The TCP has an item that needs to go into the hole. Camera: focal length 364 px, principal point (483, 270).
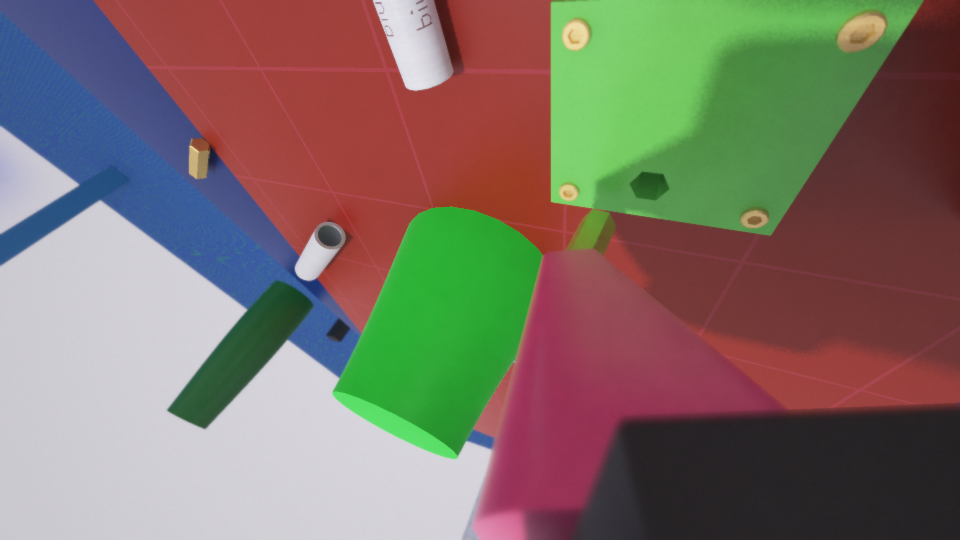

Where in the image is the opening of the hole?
(649, 186)
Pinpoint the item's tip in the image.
(599, 221)
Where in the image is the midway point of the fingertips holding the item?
(566, 284)
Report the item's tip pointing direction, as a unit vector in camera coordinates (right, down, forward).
[0.47, -0.66, 0.58]
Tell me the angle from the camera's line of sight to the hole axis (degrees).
37°
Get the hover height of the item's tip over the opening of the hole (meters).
0.0082 m
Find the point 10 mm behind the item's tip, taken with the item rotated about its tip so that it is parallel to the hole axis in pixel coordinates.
(591, 247)
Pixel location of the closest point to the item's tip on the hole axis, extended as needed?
(644, 206)
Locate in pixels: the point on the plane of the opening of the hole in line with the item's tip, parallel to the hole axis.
(605, 202)
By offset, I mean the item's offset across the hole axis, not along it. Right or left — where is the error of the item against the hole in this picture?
Left
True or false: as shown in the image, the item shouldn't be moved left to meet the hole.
True
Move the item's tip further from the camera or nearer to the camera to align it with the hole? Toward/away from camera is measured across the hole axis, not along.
Nearer
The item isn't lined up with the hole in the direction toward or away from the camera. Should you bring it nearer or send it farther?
Nearer
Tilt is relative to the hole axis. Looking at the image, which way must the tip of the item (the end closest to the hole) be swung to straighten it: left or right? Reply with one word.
left
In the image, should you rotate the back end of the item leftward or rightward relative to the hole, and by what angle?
Rightward, 5°
